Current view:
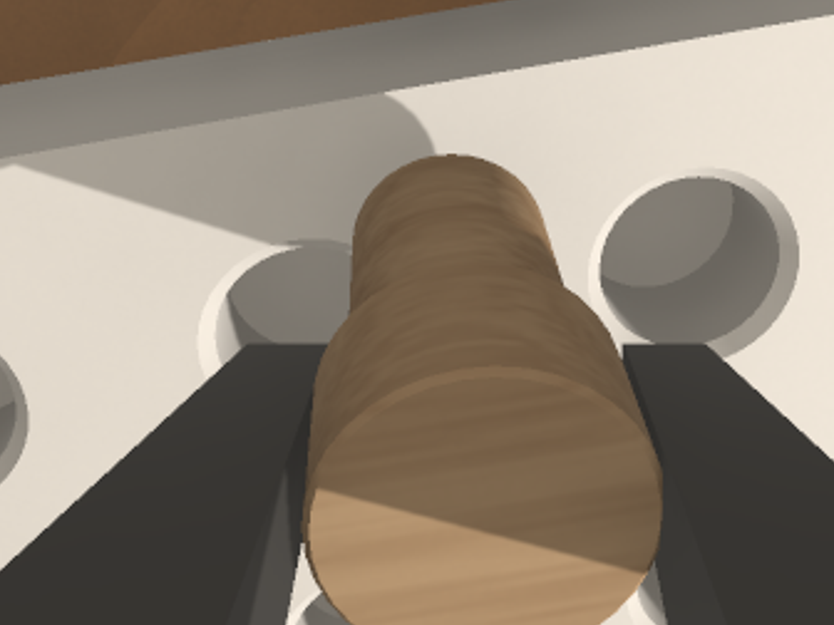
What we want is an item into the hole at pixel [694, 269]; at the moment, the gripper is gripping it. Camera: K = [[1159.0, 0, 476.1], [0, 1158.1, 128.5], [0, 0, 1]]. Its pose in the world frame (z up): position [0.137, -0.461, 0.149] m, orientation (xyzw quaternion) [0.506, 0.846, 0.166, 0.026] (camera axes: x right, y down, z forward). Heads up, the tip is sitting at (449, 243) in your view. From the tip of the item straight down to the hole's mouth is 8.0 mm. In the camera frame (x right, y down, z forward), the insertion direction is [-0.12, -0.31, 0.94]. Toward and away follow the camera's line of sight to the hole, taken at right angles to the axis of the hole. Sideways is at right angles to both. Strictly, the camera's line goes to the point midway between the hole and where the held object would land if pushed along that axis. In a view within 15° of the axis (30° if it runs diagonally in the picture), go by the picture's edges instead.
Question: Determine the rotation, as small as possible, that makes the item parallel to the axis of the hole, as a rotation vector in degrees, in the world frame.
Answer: [-1, -4, 0]
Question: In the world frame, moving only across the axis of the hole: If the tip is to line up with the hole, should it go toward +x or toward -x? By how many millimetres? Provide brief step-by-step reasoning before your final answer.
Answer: Move to the right ≈ 22.1 mm, along [-0.82, 0.57, 0.00]
Move further from the camera ≈ 20.0 mm, along [0.57, 0.82, 0.00]
x: 22.1 × -0.82 + 20.0 × 0.57 = -6.7 mm
So: 6.7 mm -x
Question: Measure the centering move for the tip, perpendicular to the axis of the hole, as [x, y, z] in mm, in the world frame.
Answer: [-6.8, 29.0, 0.0]
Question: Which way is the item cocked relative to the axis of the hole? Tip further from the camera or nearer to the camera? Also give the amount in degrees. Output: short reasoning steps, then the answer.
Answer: Tip at (449, 243)
30 mm back along its center line: (472, 415)
If it were straight, that would be at (489, 399)
The difference has a component of 7.7 px further from the camera
At about 11.31 px/mm, that's 7.7 / 11.31 = 0.7 mm
Its rear end leans asin(0.7 / 30) = 1° that way, so its tip points nearer to the camera
So: 1° nearer
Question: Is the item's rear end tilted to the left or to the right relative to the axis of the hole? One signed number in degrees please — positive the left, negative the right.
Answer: 3
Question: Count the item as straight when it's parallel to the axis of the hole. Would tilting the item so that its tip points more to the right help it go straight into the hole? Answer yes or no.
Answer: no
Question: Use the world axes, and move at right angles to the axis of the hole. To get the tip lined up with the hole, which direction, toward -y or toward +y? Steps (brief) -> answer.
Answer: Move to the right ≈ 22.1 mm, along [-0.82, 0.57, 0.00]
Move further from the camera ≈ 20.0 mm, along [0.57, 0.82, 0.00]
y: 22.1 × 0.57 + 20.0 × 0.82 = 29.0 mm
So: +y
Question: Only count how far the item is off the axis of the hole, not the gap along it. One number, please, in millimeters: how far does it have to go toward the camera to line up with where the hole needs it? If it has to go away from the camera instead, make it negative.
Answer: -20.0 mm
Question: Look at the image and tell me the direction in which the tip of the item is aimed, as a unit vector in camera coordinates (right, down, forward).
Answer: [-0.08, -0.35, 0.93]
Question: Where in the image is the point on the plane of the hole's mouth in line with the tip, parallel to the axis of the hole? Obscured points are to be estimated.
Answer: (441, 214)
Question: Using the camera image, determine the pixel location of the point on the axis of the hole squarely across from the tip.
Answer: (717, 301)
